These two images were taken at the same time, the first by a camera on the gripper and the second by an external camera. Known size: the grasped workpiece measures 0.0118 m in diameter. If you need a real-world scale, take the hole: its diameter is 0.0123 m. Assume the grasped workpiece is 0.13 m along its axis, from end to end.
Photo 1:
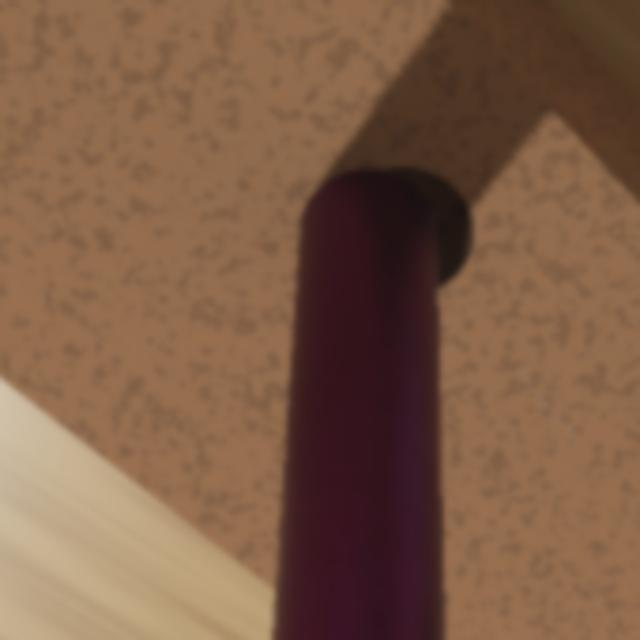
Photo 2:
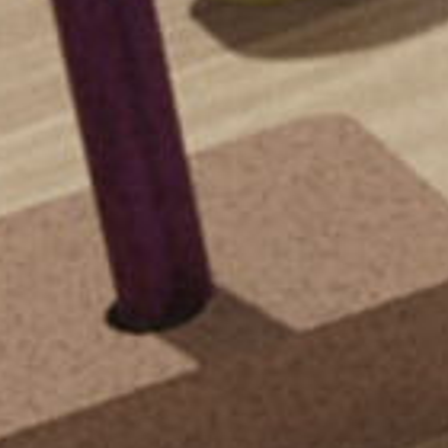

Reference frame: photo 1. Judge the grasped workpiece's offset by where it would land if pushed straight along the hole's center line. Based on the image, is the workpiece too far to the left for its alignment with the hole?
Yes

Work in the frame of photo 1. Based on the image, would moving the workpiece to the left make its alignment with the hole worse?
Yes
